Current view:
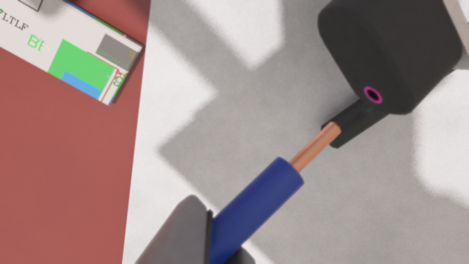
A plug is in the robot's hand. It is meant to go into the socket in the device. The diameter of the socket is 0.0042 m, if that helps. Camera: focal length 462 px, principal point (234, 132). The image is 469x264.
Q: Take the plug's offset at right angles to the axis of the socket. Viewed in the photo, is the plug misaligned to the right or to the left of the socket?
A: Left
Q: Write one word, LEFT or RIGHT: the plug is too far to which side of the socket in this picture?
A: LEFT
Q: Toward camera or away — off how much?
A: 2.6 mm away from the camera.
